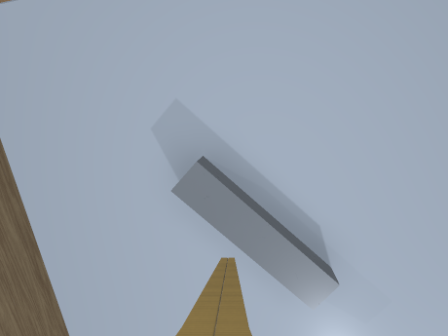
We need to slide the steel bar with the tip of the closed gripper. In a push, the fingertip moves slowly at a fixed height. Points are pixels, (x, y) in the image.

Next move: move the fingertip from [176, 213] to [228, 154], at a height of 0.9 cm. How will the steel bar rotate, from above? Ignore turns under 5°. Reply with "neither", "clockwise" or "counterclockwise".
clockwise
